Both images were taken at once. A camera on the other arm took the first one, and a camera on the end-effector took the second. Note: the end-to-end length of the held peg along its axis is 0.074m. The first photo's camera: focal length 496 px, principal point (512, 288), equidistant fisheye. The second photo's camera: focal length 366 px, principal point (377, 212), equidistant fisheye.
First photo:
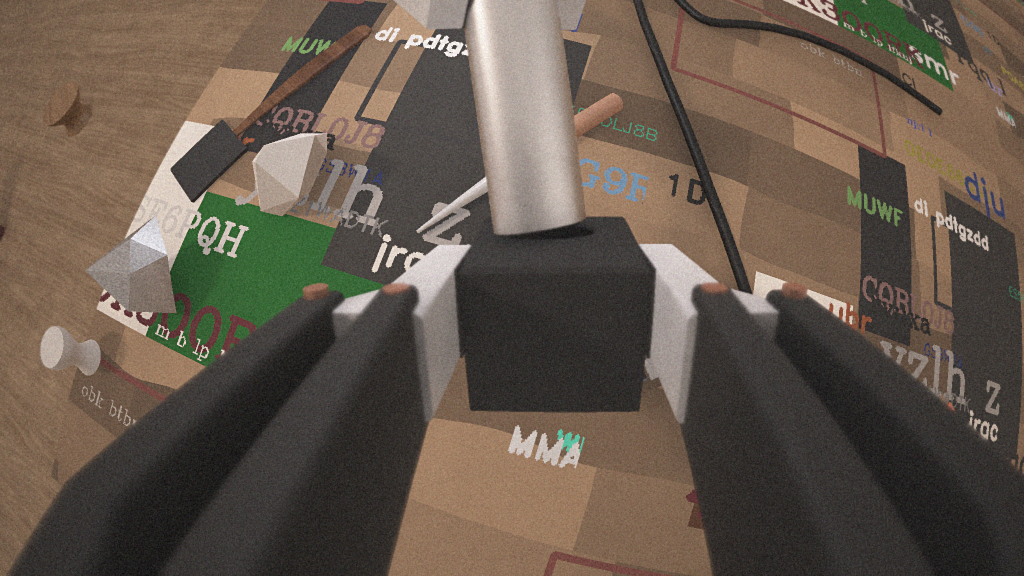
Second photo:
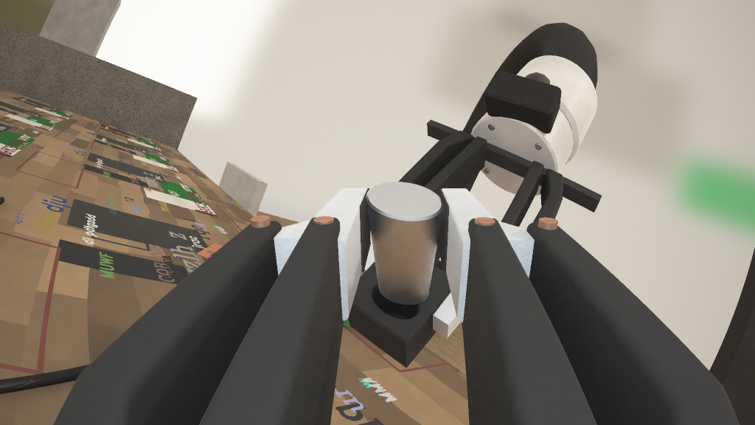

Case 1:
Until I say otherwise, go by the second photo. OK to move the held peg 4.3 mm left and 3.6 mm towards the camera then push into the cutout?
No. Tilt the held peg's rear end 8 degrees away from the camera, pivoting on its tip. Roll it 26 degrees clockwise, as seen from its rear end. Then make that move, and slide it straight in.
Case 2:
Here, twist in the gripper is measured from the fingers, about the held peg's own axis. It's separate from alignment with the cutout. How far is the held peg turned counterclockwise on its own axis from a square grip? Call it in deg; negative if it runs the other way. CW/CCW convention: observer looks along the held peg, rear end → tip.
-12
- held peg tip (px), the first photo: (541, 227)
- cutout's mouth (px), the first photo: (545, 229)
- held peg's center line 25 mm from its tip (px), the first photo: (528, 126)
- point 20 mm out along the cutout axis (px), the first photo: (544, 152)
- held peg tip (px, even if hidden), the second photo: (403, 290)
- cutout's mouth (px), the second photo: (394, 299)
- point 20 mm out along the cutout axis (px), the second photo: (393, 277)
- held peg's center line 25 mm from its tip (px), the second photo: (403, 268)
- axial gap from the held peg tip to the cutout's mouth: 2.2 mm
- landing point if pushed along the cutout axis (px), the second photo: (403, 293)
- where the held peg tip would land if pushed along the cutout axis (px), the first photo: (541, 235)
